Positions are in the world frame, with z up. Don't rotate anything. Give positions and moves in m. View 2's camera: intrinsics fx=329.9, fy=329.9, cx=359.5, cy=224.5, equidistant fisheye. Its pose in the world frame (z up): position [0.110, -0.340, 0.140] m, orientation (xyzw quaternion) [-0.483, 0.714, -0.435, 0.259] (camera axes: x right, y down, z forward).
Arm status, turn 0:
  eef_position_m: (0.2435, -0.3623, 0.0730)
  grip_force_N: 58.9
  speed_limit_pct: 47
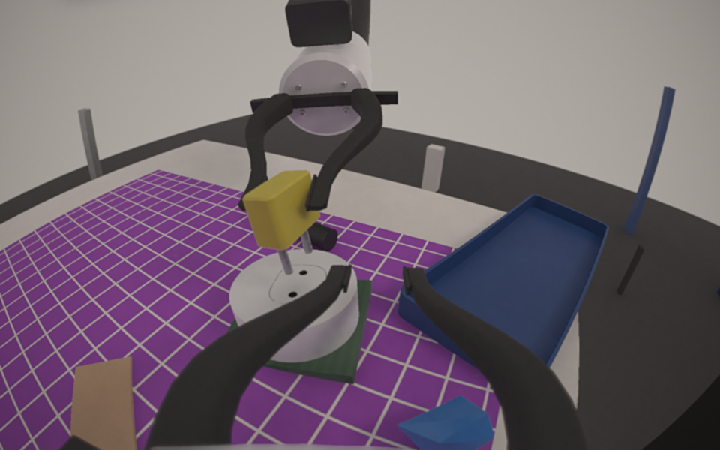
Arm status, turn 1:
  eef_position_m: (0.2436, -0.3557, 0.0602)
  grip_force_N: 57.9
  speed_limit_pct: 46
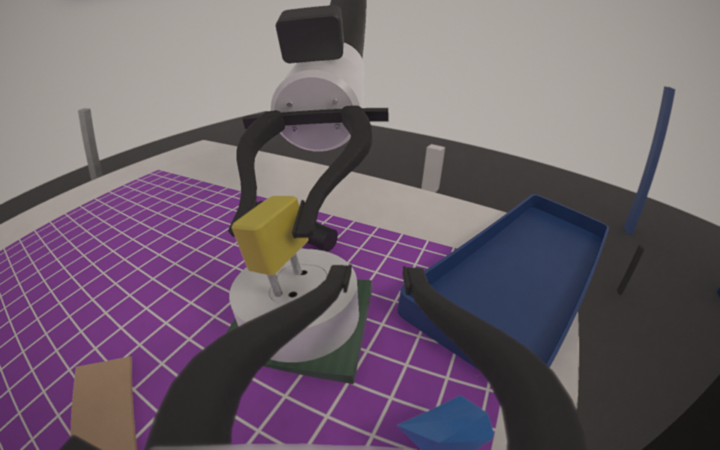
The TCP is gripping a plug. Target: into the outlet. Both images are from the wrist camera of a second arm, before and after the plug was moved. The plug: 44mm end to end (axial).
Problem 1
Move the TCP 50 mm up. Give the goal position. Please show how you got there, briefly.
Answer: Now at (0.2436, -0.3557, 0.0602)
Move by (0.0000, 0.0000, 0.0500)
x: 0.2436 + 0.0000 = 0.2436
y: -0.3557 + 0.0000 = -0.3557
z: 0.0602 + 0.0500 = 0.1102
=> (0.2436, -0.3557, 0.1102)
